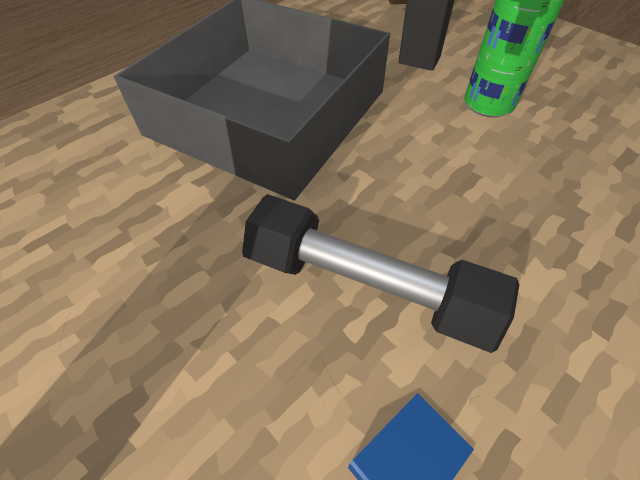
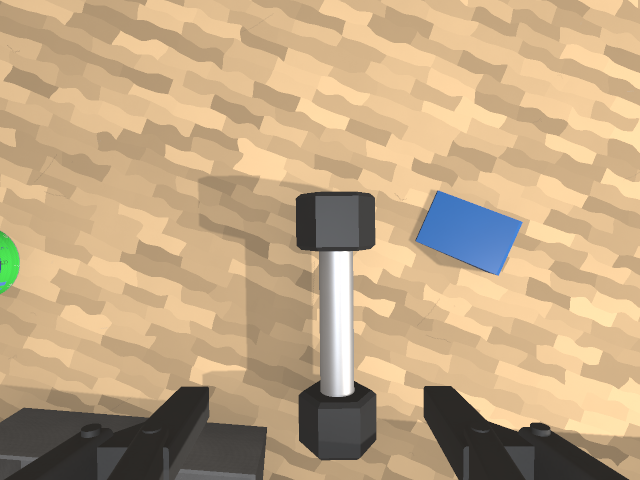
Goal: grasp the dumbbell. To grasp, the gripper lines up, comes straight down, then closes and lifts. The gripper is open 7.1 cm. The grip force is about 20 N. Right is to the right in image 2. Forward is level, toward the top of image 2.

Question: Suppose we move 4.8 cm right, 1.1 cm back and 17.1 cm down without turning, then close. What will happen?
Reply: A finger hits the dumbbell on the way in.
